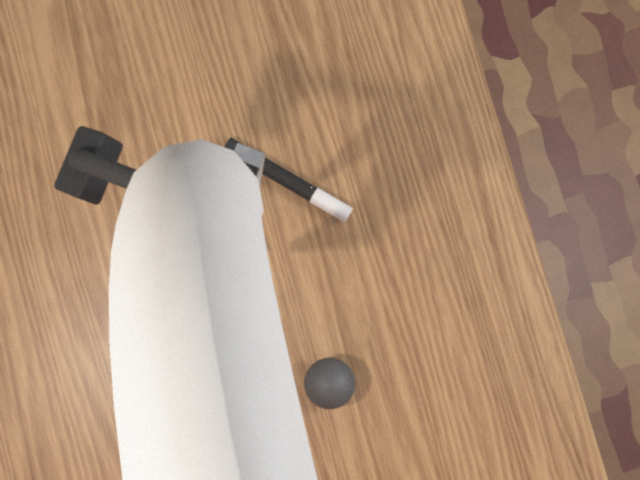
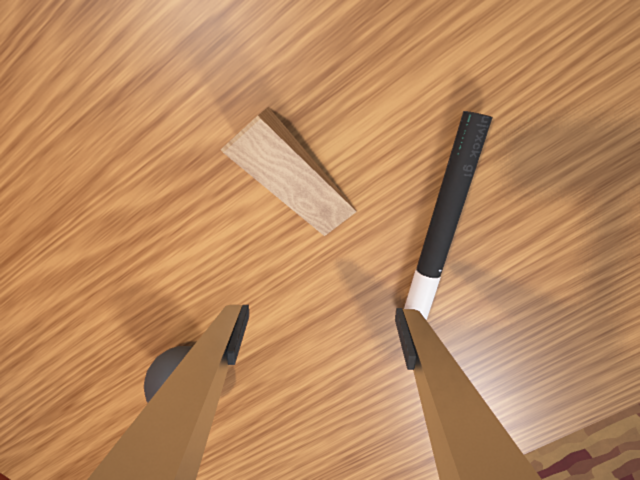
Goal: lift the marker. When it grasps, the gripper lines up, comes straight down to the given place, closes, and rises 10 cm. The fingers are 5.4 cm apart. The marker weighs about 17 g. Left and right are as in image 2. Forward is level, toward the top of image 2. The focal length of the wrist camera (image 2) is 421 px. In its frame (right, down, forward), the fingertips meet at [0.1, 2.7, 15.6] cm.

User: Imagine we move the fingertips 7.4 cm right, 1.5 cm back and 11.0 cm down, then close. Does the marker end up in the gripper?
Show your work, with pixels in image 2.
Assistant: Open fingertips: [400, 233] and [487, 235]
Their height above the table: 0.8 cm
Way in: clear.
The fingers overlap it by 0.8 cm from their tips.
Width at the pads: 1.6 cm
Once gripped, the pads press on it about 10° from head-on.
Weight: about 17 g
Center of mass: [441, 230], 0.3 cm horizontally from the middle of where it's gripped
The pads can hold that.
Answer: Yes

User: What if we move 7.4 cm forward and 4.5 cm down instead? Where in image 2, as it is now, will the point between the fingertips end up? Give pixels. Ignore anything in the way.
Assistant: [324, 91]

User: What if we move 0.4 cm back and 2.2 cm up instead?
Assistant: [321, 359]

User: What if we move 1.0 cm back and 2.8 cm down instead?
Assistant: [323, 295]

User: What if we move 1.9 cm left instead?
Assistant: [270, 311]

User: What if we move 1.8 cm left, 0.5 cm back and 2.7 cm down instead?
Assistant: [280, 287]

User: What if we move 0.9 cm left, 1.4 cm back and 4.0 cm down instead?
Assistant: [303, 290]

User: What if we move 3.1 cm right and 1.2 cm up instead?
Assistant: [411, 331]

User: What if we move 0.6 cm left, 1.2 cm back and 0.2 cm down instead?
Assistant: [307, 335]
